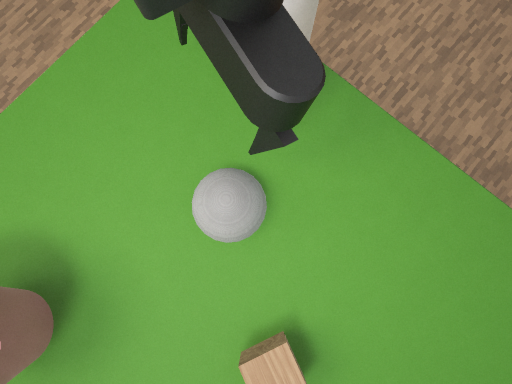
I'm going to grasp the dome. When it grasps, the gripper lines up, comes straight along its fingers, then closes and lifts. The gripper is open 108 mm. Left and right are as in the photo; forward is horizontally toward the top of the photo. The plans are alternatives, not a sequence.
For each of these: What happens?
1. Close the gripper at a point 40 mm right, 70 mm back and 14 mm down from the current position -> The fingers miss it, and close on air.
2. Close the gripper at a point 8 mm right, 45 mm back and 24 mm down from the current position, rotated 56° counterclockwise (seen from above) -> The fingers miss it, and close on air.
